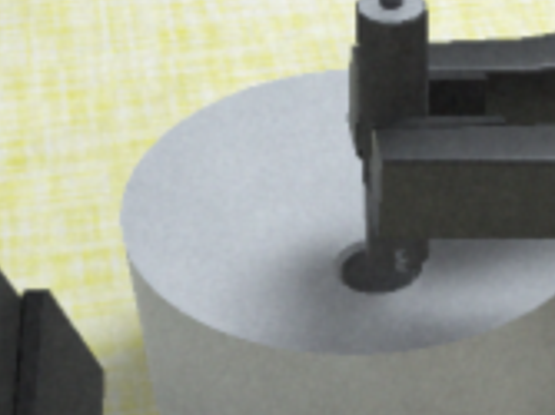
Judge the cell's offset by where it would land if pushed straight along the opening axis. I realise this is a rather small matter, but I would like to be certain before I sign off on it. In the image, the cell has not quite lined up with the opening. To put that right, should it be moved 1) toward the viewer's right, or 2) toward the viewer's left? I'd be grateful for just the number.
2
